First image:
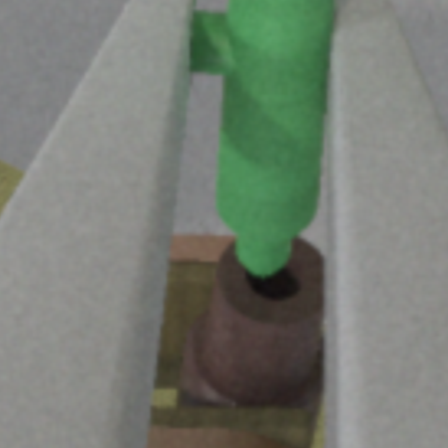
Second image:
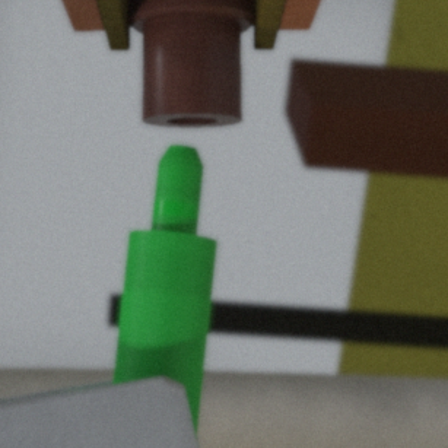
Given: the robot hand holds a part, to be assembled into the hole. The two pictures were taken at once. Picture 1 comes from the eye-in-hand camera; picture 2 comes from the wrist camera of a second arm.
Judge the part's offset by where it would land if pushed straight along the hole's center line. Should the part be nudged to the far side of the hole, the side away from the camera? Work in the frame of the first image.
Yes

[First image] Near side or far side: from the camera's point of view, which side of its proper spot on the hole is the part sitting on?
Near side

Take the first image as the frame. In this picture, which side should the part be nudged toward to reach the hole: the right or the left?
It should be nudged toward the right.

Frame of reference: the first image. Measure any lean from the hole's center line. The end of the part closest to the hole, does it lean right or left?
It leans right.

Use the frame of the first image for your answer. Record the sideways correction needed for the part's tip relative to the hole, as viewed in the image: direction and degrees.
Left, 4°

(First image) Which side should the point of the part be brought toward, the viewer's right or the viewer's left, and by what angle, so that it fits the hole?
The viewer's left, 4°

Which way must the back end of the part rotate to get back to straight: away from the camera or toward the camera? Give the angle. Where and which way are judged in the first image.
Away from the camera, 7°

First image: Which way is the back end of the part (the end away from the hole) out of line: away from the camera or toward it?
Toward it

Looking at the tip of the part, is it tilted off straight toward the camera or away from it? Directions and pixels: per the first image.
Away
